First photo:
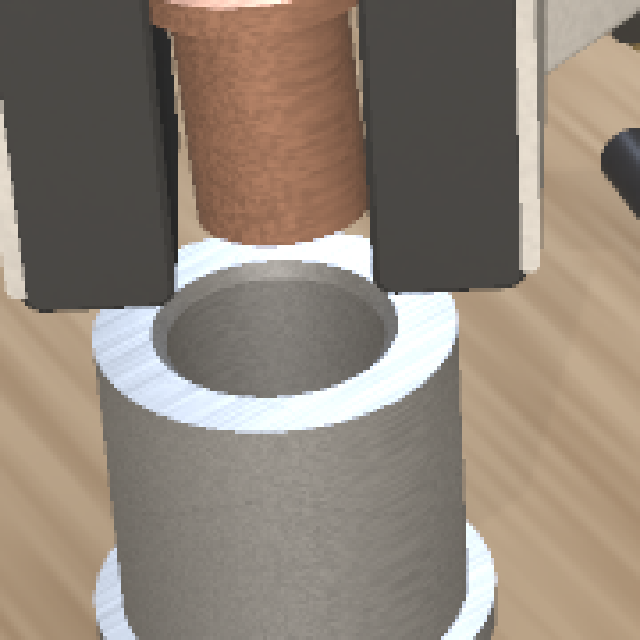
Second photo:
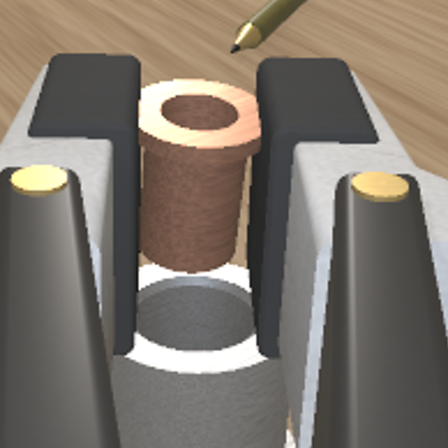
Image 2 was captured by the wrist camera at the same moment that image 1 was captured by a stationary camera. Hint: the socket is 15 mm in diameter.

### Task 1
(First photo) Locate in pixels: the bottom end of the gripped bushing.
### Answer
[283, 205]
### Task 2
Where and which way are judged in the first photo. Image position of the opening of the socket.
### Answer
[275, 326]
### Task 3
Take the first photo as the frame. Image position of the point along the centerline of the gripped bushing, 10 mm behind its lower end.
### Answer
[265, 66]
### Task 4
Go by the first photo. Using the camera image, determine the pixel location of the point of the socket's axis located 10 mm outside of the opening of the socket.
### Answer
[265, 199]
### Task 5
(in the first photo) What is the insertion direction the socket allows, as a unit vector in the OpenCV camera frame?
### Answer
[0.02, 0.75, 0.66]
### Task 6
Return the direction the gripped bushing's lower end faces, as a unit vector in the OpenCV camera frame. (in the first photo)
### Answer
[0.08, 0.80, 0.59]
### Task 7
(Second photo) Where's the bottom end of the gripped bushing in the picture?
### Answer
[186, 244]
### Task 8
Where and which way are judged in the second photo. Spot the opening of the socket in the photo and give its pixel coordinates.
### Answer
[194, 311]
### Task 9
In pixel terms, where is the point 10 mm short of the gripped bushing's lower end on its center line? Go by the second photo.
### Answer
[193, 171]
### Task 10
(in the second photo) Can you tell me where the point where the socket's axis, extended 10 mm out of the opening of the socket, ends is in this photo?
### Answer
[197, 240]
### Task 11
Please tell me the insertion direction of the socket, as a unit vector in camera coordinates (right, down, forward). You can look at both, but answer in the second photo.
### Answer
[-0.02, 0.88, 0.47]
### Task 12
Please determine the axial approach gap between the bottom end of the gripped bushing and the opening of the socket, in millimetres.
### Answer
9.4 mm
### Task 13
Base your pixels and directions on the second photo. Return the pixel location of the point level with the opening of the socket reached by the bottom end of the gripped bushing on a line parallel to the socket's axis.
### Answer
[184, 311]
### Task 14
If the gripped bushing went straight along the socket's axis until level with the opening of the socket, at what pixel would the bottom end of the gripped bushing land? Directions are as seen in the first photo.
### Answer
[292, 325]
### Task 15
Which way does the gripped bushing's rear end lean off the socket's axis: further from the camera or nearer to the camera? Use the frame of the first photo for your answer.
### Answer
further
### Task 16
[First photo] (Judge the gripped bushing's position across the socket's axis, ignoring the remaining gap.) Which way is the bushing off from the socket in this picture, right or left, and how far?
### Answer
Right, 1.2 mm
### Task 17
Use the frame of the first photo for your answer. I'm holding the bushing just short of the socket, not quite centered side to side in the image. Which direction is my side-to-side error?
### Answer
Rightward.
